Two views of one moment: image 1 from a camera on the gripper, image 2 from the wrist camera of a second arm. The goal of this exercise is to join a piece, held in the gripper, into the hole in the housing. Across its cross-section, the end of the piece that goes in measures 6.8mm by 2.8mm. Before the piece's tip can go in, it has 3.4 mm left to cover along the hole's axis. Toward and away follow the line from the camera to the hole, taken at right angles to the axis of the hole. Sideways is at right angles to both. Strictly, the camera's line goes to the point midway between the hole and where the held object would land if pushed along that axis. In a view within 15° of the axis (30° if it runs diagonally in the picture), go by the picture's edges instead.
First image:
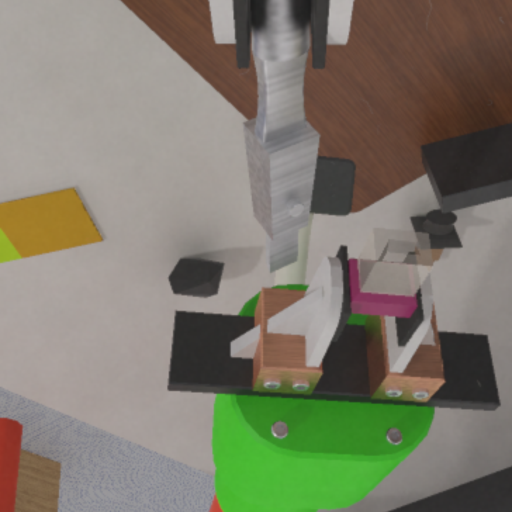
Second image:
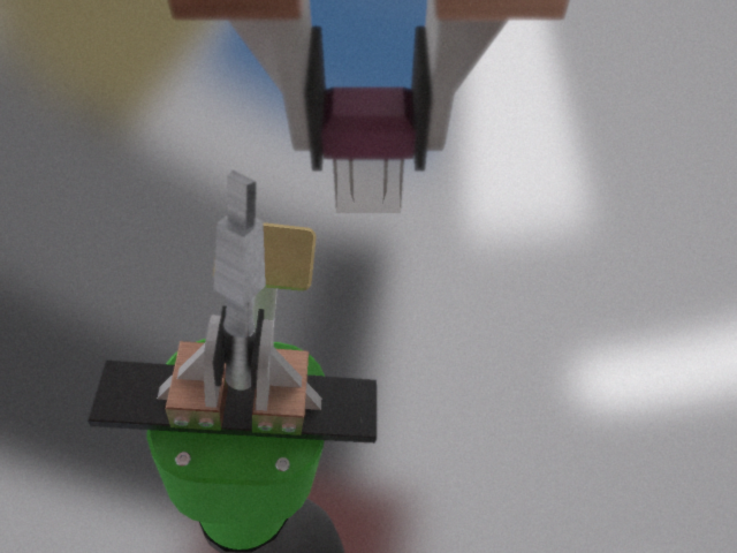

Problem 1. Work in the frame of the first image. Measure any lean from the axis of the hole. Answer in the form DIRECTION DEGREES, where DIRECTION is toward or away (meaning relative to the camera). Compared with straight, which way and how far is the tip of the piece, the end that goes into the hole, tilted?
toward 3
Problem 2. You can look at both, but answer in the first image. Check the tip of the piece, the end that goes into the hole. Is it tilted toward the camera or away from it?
Toward the camera
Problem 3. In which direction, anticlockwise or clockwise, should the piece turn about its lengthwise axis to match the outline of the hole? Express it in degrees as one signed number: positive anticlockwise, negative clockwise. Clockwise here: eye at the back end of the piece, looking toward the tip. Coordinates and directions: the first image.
-30
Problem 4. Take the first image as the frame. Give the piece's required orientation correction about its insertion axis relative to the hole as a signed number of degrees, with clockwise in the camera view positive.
30°
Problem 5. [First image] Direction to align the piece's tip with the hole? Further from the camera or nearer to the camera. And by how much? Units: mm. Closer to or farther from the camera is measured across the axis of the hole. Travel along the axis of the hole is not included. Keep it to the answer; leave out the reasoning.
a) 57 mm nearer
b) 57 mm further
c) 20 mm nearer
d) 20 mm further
d
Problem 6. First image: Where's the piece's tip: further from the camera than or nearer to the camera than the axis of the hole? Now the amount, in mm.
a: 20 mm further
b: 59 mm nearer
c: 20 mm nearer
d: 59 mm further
c
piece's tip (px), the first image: (280, 263)
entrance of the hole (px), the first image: (402, 246)
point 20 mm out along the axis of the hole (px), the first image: (432, 195)
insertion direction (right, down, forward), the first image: [-0.17, 0.58, 0.79]
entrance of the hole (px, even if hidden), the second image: (368, 197)
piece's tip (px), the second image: (240, 177)
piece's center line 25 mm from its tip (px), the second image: (240, 256)
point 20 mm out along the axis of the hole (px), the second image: (368, 255)
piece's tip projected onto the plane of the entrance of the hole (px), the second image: (237, 166)
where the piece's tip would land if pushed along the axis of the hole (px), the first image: (278, 271)
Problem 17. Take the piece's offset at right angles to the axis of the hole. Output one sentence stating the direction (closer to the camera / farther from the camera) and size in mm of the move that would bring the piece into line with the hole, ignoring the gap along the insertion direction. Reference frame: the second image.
Move it 14 mm closer to the camera.
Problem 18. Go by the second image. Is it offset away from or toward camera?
Away
